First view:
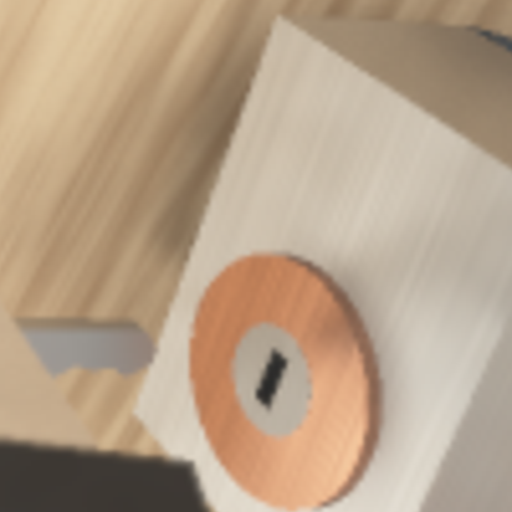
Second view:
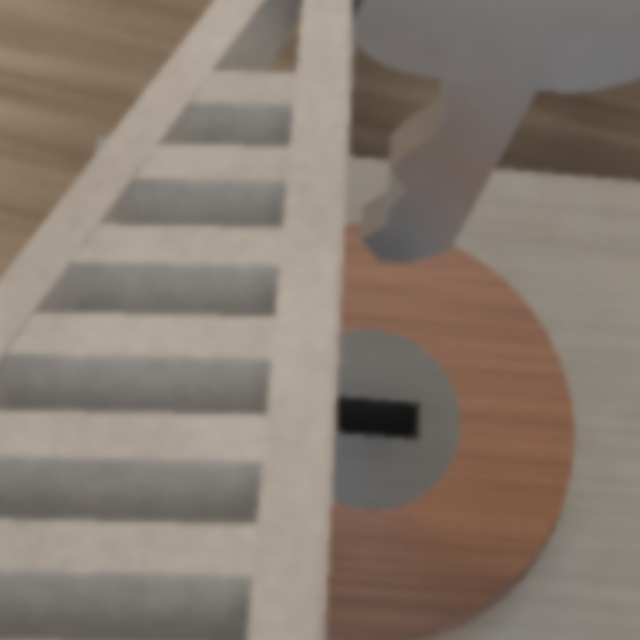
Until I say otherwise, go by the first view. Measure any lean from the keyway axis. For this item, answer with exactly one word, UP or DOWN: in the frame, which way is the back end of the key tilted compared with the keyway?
UP

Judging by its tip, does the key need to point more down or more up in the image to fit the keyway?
up

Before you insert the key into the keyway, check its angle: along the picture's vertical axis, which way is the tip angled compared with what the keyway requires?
Down

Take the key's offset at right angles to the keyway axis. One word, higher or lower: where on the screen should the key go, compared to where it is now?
lower

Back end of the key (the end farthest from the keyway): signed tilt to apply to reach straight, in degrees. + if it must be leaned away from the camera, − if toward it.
7°

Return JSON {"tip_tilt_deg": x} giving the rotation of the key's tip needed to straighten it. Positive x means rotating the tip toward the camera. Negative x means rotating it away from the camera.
{"tip_tilt_deg": 7}

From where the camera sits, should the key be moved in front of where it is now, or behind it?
in front

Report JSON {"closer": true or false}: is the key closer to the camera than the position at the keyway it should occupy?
{"closer": false}

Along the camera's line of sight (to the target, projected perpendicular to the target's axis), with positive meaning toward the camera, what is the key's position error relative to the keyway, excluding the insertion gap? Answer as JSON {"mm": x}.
{"mm": -4.6}
